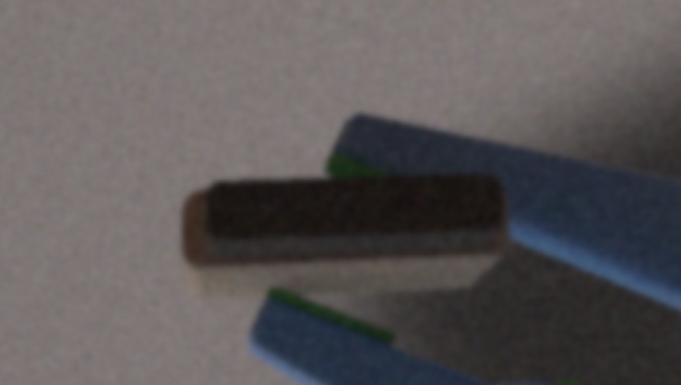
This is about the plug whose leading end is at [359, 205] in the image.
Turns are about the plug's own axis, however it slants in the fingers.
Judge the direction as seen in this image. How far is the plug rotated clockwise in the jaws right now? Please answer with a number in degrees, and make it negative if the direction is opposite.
-25
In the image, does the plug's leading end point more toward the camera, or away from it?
Toward
